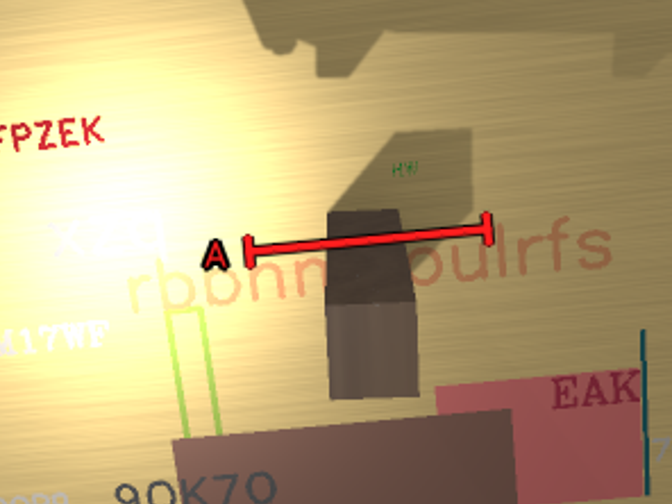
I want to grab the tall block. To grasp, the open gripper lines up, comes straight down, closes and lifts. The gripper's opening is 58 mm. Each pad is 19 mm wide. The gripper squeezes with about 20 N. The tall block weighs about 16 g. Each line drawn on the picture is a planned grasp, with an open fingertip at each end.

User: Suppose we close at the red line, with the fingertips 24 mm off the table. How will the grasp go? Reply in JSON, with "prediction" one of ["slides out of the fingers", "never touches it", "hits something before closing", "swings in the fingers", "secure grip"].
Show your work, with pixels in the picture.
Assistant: Open fingertips: (249, 251) and (487, 229)
Way in: clear.
The fingers overlap it by 43 mm from their tips.
Width at the pads: 19 mm
Once gripped, the pads press on it about 10° from head-on.
Weight: about 16 g
Center of mass: (368, 293), 8 mm horizontally from the middle of where it's gripped
The pads can hold that.
Answer: {"prediction": "secure grip"}
